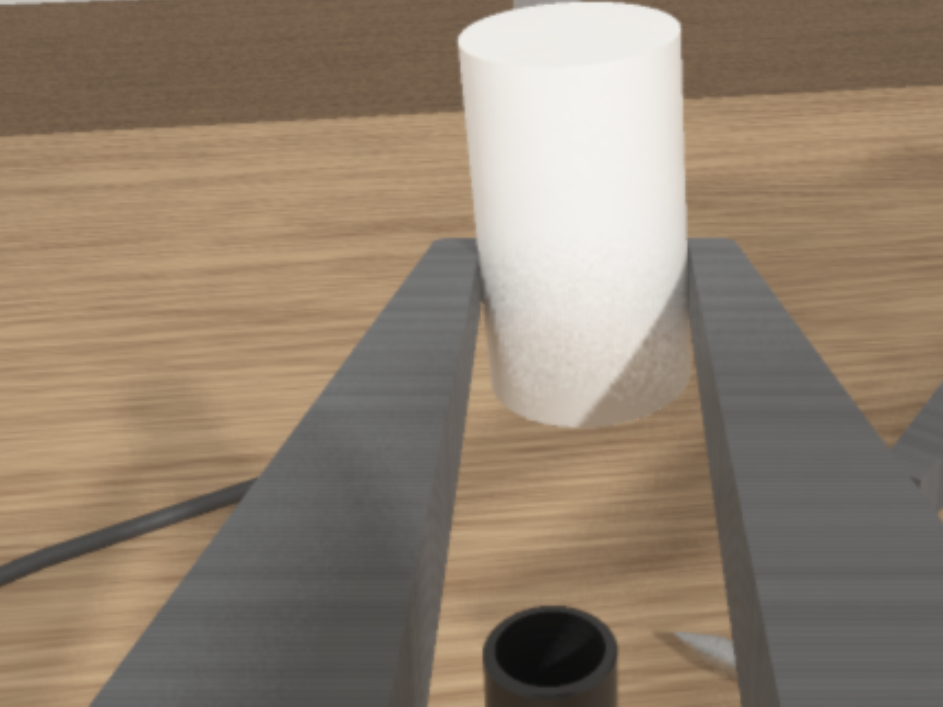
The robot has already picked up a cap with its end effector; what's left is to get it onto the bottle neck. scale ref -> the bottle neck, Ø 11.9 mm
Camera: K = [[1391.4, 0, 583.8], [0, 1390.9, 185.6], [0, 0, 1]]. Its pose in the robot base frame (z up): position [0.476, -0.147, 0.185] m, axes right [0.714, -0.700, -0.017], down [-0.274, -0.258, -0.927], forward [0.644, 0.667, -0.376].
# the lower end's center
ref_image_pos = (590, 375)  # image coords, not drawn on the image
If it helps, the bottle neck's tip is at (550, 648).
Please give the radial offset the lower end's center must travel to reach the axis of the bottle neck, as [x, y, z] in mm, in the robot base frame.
[-6.7, -1.2, 0.0]
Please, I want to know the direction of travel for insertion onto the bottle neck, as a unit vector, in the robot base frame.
[0.00, 0.00, -1.00]
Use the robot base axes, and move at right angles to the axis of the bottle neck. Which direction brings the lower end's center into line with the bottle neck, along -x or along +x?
-x
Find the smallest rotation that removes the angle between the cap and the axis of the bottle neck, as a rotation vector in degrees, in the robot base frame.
[1, 2, 0]
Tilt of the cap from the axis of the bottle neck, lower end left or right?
Right
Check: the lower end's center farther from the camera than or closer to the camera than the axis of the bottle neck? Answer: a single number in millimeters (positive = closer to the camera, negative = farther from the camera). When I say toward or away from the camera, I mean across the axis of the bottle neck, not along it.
-5
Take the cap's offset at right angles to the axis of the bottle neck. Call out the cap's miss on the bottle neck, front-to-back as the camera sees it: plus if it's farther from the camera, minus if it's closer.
+5 mm
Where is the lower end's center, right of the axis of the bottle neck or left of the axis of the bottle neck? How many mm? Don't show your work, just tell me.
4 mm right
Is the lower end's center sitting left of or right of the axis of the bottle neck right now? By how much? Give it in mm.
4 mm right
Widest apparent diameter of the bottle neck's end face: 136 px
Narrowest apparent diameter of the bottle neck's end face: 92 px
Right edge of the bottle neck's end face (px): (617, 645)
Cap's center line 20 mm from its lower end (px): (576, 155)
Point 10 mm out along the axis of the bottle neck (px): (547, 553)
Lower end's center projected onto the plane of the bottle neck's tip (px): (594, 606)
